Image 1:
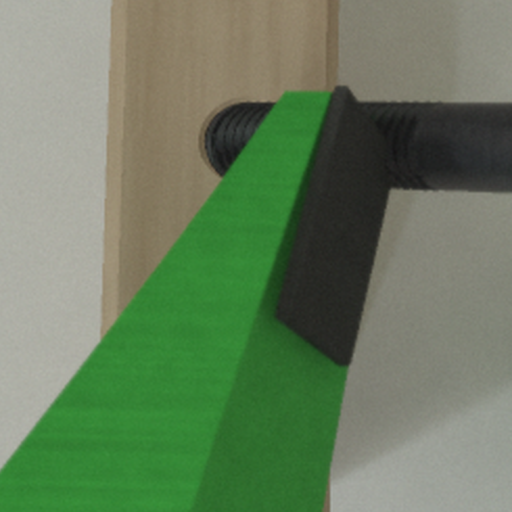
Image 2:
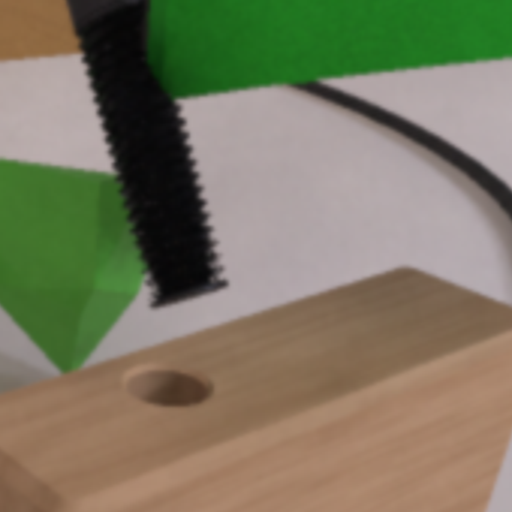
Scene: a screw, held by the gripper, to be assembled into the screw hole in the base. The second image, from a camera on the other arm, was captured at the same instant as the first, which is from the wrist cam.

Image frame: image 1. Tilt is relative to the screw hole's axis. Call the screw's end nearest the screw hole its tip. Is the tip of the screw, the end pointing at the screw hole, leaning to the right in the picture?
No
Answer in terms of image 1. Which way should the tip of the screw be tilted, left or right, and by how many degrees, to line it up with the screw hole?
Right, 34 degrees
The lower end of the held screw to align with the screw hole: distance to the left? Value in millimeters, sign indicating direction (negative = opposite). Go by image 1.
-1.5
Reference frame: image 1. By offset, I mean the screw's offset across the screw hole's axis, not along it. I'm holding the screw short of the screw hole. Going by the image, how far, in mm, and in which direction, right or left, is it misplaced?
1.5 mm, left
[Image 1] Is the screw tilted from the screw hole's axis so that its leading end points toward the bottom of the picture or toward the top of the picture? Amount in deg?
1° up
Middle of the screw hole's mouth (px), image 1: (248, 140)
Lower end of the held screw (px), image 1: (240, 142)
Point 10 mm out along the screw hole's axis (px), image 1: (253, 139)
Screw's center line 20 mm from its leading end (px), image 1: (358, 144)
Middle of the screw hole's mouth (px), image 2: (167, 384)
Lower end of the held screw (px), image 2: (190, 298)
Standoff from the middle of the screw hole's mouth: 12.2 mm
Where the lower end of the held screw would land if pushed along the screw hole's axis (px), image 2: (177, 388)
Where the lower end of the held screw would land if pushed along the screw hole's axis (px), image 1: (235, 142)
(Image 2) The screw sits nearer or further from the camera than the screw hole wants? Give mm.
Nearer, 0.8 mm.
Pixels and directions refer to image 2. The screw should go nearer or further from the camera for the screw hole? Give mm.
Further, 0.8 mm.
